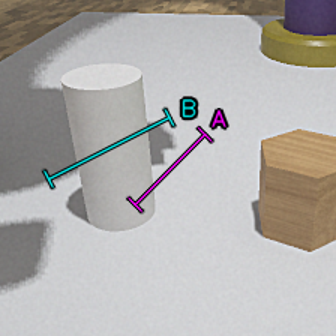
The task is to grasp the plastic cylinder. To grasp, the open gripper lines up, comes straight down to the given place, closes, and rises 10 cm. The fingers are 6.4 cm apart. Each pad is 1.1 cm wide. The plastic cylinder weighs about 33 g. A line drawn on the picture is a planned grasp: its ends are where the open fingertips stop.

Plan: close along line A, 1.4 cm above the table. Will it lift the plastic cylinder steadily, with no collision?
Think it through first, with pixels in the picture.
Open fingertips: (135, 204) and (204, 134)
Way in: clear.
The fingers overlap it by 4.5 cm from their tips.
They only catch its edge, so the first finger pushes it aside.
Answer: No.
